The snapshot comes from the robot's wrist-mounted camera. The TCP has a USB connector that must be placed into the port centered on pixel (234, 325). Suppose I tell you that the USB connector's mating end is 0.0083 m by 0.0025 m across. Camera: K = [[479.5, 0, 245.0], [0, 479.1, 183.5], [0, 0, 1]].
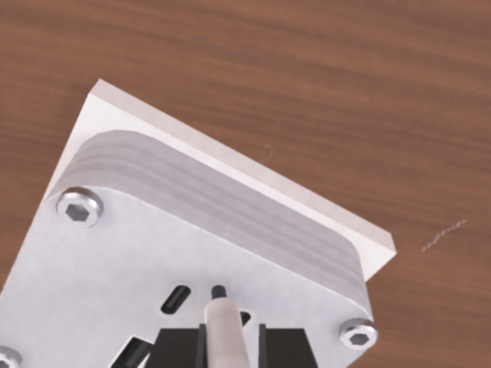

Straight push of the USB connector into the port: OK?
Not yet. Swing the USB connector's back end 9° to the left and 15° further from the camera, pivoting on its tip. Turn it 31° clockwise, as seen from its back end. Shift the USB connector 3 mm to the right and 8 mm further from the camera. Then push it straight in.
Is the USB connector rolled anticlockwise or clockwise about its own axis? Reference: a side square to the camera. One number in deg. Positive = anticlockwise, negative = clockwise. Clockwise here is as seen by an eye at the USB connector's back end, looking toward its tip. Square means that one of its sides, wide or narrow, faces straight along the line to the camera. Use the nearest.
-4
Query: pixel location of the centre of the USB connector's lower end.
[218, 305]
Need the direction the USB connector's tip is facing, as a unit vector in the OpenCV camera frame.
[-0.13, -0.35, 0.93]
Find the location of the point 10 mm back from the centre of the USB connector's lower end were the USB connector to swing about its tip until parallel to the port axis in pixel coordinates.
[212, 355]
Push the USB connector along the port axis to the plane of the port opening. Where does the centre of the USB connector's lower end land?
[220, 294]
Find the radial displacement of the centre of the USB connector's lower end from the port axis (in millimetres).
8
